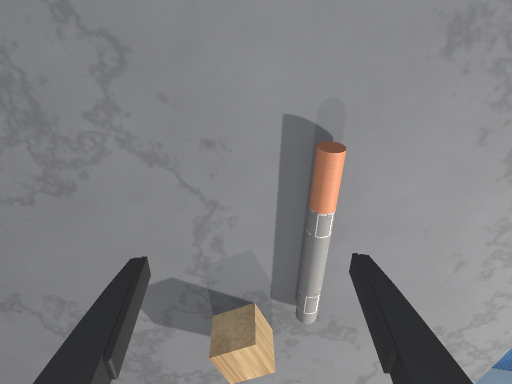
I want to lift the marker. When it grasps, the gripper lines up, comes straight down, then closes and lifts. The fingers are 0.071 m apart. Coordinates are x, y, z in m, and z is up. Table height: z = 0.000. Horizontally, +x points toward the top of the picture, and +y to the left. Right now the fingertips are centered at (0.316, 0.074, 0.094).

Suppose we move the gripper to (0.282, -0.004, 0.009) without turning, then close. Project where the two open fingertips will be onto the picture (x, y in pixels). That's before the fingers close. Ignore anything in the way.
(320, 206) and (435, 205)

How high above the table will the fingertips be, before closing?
0.009 m

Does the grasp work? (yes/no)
no

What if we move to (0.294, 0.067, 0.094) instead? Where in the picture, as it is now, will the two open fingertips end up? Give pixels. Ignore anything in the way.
(178, 306) and (362, 303)

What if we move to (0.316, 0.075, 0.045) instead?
(173, 192) and (323, 190)

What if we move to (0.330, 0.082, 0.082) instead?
(129, 213) and (326, 211)

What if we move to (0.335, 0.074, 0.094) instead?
(140, 221) and (358, 218)

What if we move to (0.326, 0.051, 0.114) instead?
(210, 285) and (453, 281)

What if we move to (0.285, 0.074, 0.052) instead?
(179, 252) and (320, 250)

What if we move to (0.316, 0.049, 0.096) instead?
(220, 267) and (421, 264)

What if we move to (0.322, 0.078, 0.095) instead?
(134, 252) and (341, 249)
